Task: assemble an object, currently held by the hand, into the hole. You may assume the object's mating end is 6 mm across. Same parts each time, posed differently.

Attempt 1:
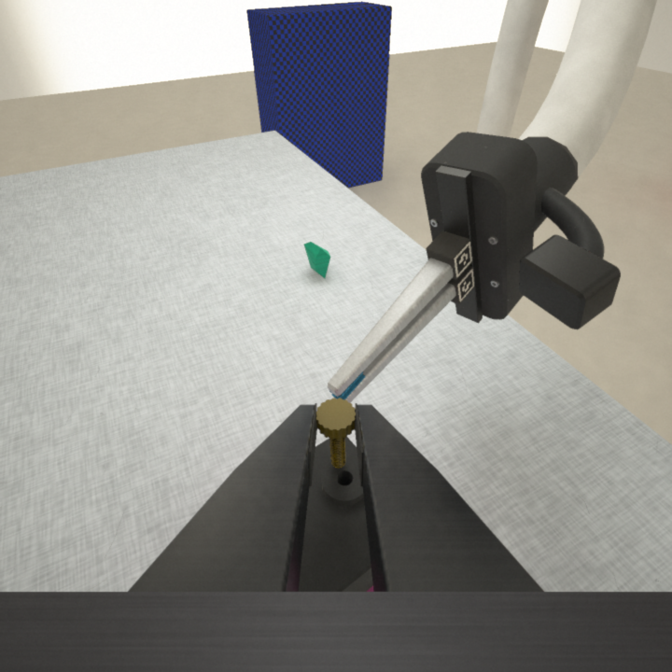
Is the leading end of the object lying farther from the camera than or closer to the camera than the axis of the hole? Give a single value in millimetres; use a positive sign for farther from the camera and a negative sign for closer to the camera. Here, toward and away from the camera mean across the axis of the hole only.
6.4
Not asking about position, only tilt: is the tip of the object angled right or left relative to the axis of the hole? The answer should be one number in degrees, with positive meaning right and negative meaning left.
1
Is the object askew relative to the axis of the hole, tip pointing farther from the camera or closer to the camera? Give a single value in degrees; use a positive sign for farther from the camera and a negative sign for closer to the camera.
-1
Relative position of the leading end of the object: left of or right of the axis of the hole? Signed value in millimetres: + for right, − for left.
-2.4
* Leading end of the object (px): (338, 461)
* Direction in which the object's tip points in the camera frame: [0.04, 0.75, 0.66]

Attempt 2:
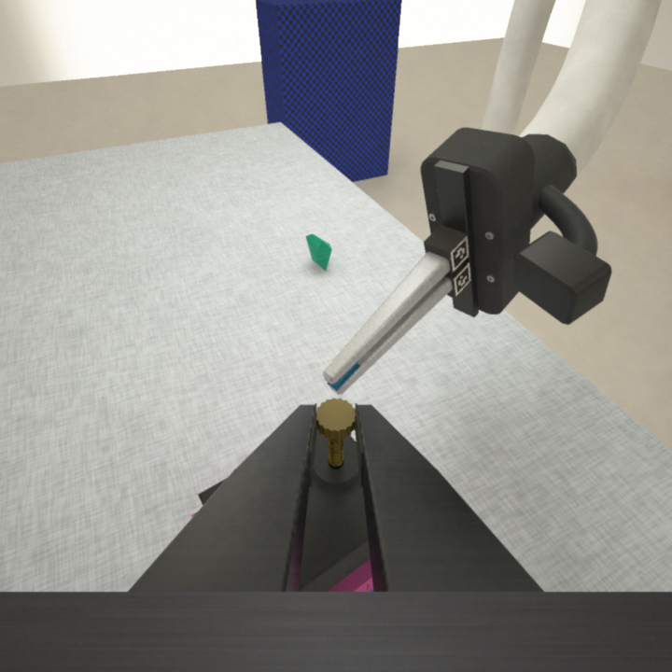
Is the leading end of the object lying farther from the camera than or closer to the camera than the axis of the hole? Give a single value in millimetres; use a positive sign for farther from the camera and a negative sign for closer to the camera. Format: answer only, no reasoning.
0.0
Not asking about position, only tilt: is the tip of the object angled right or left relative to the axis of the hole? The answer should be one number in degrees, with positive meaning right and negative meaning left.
0
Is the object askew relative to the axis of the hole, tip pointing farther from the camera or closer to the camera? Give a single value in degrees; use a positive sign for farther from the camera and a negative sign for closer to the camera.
0
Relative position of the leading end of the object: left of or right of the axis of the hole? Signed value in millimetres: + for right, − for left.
0.0
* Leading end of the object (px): (335, 460)
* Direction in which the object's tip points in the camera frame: [0.00, 0.73, 0.69]

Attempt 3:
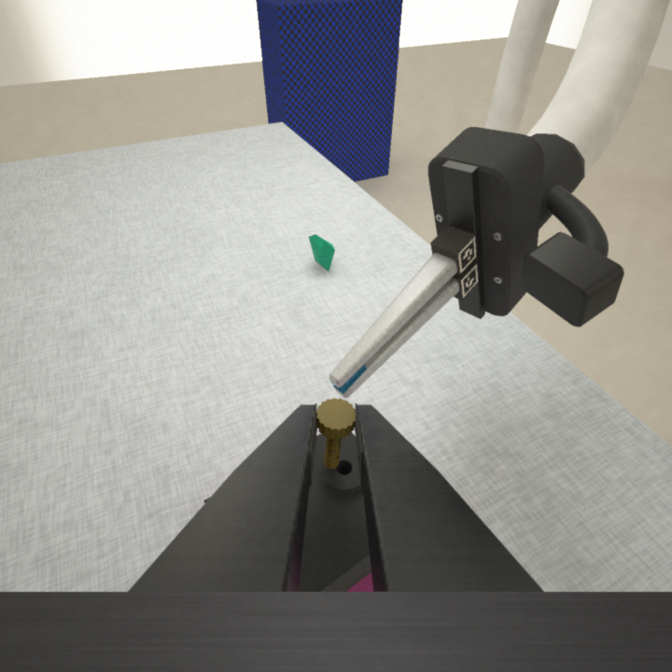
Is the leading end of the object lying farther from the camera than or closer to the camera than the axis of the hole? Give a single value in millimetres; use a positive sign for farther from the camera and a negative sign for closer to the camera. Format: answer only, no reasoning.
1.9
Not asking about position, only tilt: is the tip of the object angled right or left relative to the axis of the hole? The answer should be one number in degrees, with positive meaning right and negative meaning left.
-4
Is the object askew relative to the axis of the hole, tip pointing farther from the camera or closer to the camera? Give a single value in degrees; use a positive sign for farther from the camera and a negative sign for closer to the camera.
-3
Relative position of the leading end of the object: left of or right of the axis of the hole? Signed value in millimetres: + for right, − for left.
-5.2
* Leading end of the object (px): (331, 462)
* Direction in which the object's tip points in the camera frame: [-0.07, 0.76, 0.65]

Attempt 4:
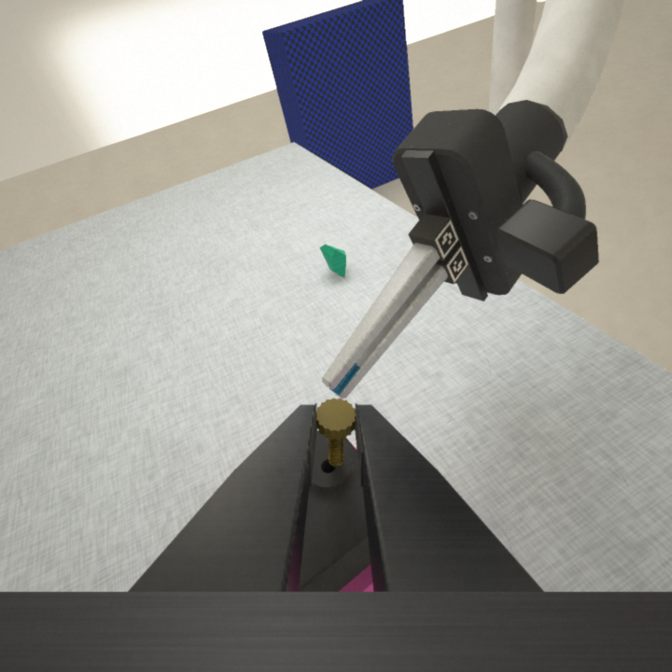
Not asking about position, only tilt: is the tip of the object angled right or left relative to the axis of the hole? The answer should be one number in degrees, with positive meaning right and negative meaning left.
-11
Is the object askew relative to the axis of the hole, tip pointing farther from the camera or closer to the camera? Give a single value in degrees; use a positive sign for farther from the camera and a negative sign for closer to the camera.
5
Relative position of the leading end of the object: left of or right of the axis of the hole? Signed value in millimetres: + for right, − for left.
3.6
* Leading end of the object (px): (335, 460)
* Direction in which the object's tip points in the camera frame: [0.00, 0.73, 0.69]

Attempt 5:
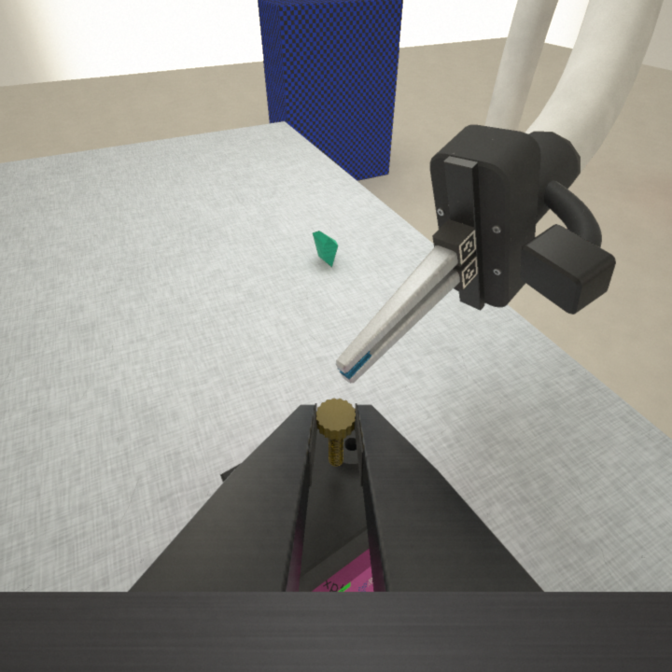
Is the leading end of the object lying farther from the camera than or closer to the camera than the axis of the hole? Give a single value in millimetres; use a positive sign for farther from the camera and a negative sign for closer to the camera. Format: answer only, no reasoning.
-9.4
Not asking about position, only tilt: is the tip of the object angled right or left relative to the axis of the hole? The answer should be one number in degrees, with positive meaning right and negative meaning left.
0
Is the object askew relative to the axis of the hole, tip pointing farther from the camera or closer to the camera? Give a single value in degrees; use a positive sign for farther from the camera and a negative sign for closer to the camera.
0
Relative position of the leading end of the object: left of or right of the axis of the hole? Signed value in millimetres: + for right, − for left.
-6.4
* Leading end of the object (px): (335, 460)
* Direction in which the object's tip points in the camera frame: [0.00, 0.73, 0.69]

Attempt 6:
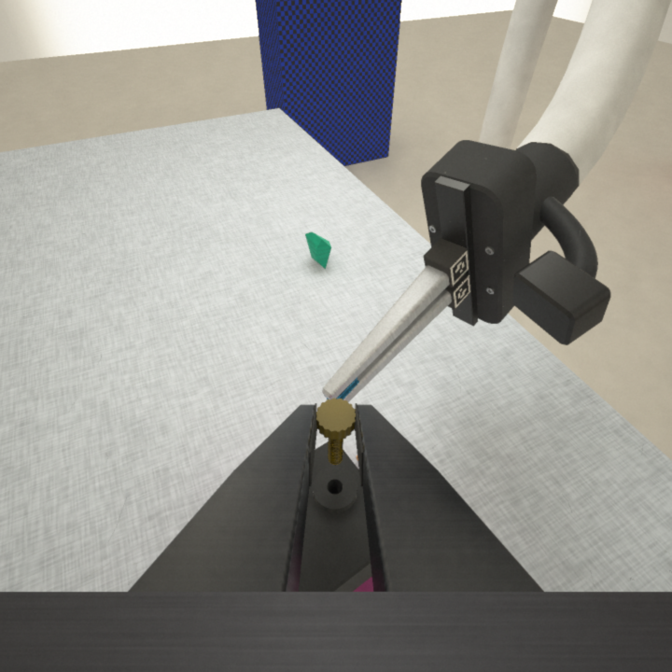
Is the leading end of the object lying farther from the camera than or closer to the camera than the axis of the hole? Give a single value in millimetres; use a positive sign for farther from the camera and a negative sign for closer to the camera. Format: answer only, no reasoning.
6.4
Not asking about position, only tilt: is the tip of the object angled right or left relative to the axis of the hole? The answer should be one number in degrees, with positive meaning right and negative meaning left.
-1
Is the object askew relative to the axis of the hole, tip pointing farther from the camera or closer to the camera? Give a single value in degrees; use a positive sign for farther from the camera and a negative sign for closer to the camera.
-1
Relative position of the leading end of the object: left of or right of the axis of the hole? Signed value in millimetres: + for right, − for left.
0.2
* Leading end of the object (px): (335, 458)
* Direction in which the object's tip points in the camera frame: [-0.01, 0.71, 0.70]

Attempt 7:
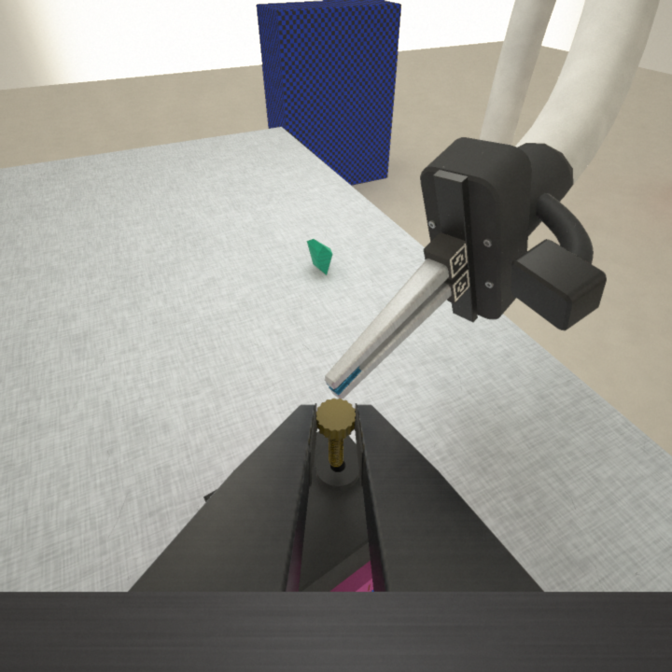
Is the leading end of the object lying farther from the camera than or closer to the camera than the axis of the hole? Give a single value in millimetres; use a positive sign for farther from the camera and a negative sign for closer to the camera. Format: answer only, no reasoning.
-1.6
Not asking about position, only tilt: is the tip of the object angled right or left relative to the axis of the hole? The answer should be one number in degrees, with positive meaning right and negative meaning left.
0
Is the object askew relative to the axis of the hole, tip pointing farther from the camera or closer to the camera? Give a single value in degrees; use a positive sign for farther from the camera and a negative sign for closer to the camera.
0
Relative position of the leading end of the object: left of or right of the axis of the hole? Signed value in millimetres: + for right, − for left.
-0.8
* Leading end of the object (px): (335, 460)
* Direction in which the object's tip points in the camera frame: [0.00, 0.73, 0.68]

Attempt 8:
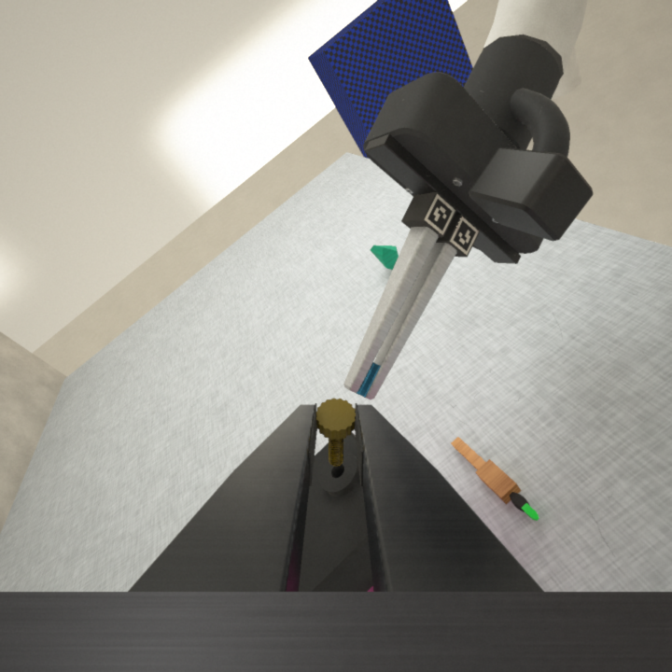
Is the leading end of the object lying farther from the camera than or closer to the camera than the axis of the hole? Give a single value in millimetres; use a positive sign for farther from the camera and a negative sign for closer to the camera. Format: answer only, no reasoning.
-2.9
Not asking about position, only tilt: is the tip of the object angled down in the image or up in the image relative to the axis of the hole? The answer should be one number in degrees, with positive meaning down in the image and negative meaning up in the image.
22
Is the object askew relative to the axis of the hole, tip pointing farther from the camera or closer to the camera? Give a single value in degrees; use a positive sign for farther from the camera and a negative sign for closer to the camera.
24
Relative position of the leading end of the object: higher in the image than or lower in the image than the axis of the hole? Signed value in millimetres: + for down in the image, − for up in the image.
-2.7
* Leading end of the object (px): (335, 460)
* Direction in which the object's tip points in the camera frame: [0.00, 0.73, 0.69]
